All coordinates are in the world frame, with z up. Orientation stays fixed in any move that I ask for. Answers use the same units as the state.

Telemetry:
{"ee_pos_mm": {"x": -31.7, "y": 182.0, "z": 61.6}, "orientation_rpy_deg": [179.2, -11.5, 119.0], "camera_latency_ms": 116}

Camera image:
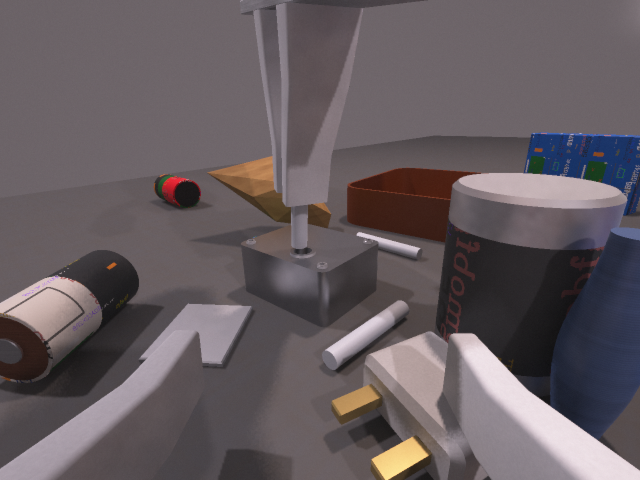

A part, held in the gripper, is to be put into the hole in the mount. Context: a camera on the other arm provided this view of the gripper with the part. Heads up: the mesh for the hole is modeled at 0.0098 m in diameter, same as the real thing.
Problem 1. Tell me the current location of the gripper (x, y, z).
{"x": -31.7, "y": 182.0, "z": 61.6}
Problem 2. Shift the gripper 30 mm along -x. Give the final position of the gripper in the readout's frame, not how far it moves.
{"x": -61.7, "y": 182.0, "z": 61.6}
